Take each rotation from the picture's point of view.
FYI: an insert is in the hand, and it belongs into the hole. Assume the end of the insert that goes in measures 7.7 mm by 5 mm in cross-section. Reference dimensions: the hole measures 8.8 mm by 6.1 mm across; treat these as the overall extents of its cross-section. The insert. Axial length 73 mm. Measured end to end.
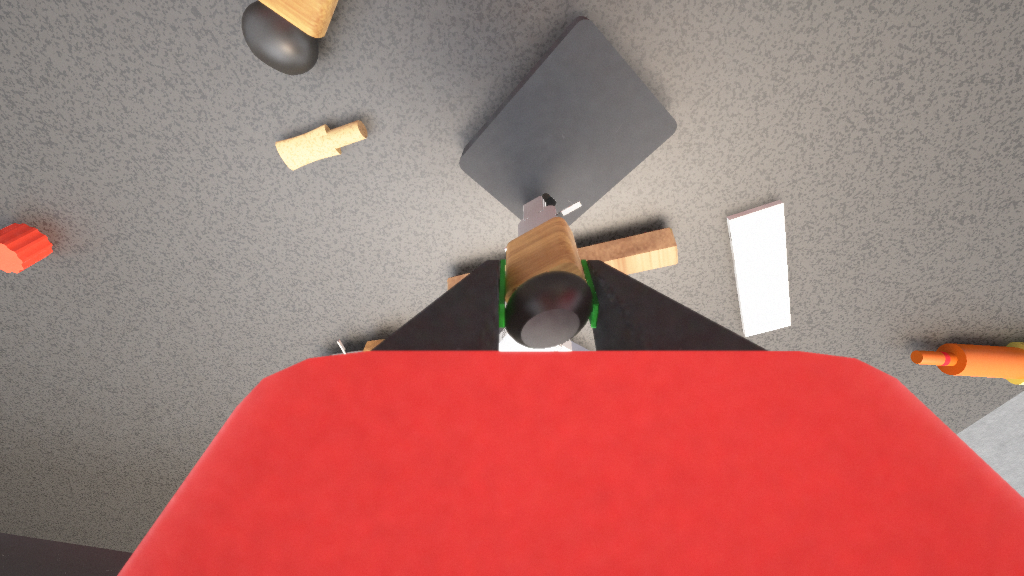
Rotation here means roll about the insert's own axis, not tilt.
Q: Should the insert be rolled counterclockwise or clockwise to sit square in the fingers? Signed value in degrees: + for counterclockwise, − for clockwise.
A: -31
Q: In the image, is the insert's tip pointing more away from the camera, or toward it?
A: Away
